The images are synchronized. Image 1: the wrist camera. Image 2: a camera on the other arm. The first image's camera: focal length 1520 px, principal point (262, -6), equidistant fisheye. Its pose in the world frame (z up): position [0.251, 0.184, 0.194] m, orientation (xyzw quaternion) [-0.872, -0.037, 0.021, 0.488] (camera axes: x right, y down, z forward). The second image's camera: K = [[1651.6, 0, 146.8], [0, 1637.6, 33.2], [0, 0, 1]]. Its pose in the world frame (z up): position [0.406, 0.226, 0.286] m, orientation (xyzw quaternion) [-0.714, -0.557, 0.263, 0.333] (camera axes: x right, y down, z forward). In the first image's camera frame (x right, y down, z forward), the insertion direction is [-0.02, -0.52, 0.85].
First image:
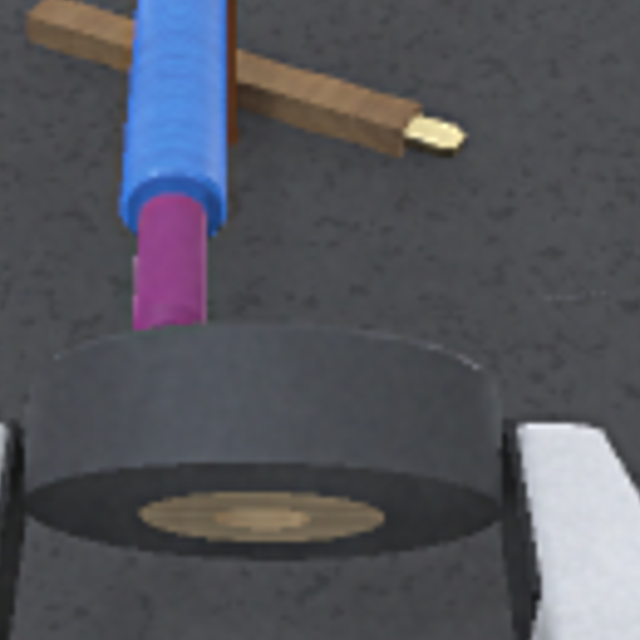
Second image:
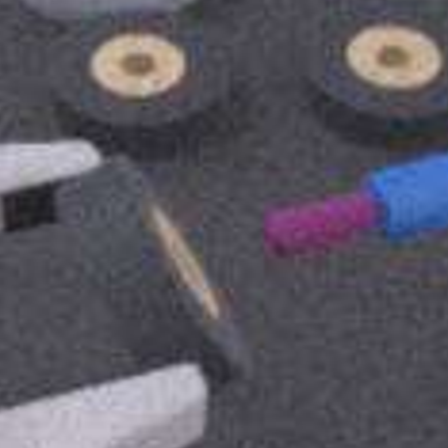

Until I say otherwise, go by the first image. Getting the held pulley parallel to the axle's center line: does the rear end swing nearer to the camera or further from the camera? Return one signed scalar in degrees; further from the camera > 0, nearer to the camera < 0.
-27
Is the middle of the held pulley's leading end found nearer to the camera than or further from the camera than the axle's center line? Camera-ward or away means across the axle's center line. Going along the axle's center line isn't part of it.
nearer
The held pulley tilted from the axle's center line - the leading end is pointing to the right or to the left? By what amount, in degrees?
1 degree right
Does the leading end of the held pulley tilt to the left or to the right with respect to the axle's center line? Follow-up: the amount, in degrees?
1 degree right
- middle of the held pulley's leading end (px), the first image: (263, 393)
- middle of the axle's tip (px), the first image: (168, 338)
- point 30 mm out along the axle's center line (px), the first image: (160, 590)
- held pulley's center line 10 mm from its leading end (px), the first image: (262, 510)
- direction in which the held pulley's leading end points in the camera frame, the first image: [0.02, -0.85, 0.52]
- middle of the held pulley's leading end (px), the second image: (185, 260)
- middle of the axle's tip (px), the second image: (267, 239)
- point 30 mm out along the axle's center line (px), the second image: (89, 288)
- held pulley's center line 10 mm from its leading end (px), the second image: (128, 294)
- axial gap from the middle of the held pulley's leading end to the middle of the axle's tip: 18 mm
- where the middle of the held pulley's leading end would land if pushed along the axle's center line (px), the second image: (292, 231)
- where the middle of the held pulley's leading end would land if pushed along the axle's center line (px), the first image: (259, 255)
